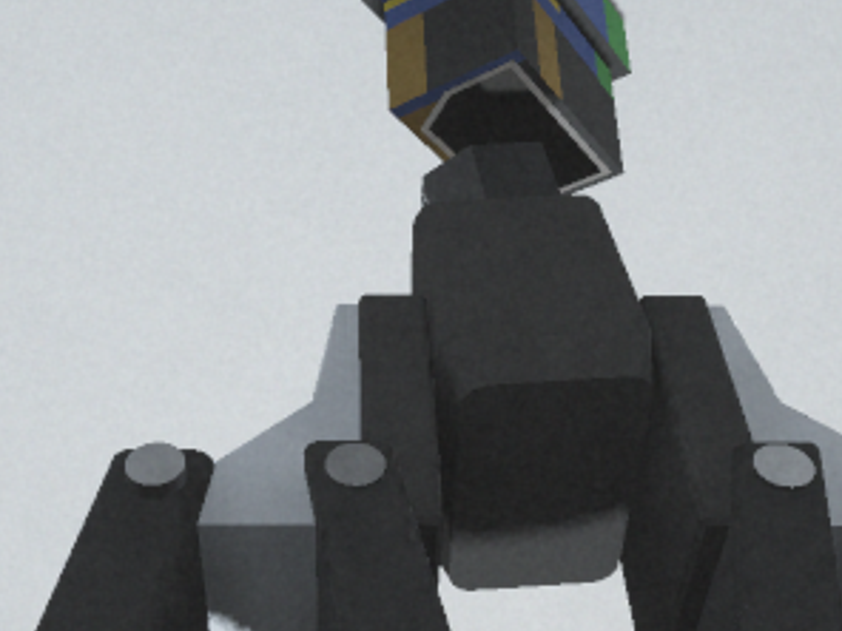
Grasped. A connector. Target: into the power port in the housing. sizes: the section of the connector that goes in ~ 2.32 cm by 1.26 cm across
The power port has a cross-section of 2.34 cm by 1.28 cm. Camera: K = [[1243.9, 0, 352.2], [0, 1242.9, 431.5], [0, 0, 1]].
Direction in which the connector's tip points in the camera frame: [-0.08, -0.68, 0.73]
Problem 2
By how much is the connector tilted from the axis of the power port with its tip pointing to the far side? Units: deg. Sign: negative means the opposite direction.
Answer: +22
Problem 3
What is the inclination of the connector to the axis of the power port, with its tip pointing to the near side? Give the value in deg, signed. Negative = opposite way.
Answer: -22
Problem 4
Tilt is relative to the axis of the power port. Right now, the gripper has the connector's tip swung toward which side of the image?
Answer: Left
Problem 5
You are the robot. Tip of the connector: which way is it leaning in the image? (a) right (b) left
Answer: b
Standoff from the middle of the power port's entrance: 14.9 mm
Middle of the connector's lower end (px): [475, 235]
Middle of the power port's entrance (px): [510, 143]
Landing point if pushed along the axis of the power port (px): [468, 128]
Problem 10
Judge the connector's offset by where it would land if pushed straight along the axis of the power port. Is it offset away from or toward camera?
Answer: Toward
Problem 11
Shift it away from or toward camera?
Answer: Away
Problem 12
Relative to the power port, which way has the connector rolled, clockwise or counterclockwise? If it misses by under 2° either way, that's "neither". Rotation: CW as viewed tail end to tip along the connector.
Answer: Clockwise
